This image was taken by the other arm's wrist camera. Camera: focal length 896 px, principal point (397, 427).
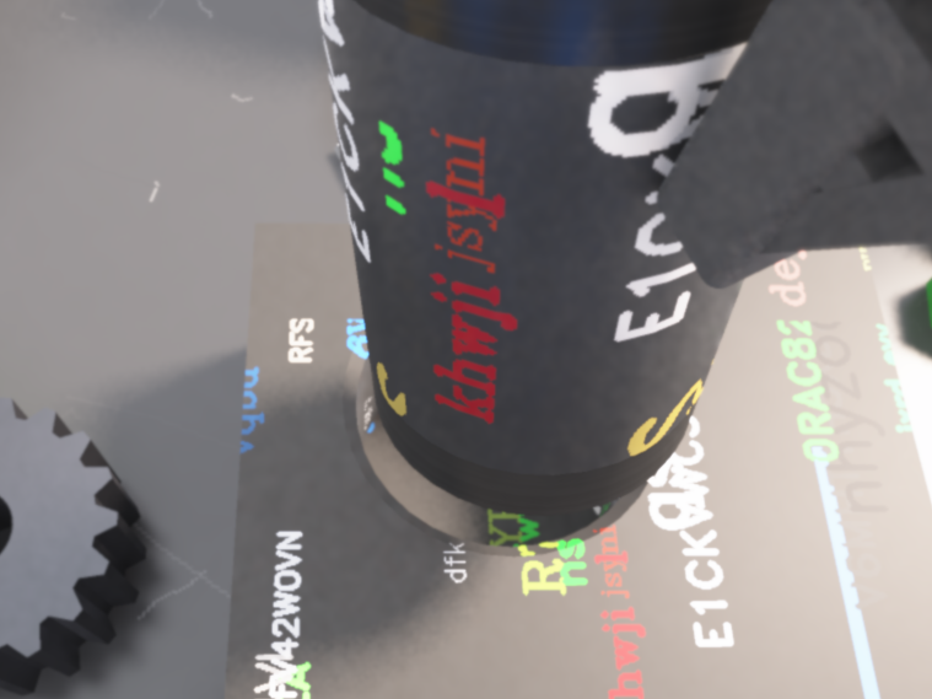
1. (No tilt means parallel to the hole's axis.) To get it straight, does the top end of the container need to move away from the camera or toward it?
Toward

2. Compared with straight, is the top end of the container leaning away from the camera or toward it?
Away

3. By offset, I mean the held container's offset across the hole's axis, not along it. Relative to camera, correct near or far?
Far

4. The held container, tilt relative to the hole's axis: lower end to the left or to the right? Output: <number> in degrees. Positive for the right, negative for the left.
+8
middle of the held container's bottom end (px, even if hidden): (530, 384)
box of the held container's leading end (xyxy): [391, 280, 673, 507]
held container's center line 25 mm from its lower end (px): (545, 244)
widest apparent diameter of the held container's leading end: 283 px
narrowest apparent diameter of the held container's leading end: 226 px
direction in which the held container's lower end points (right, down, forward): [0.06, 0.55, 0.83]
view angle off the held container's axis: 36°
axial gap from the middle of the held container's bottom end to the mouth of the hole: 20.4 mm
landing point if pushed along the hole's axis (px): (507, 445)
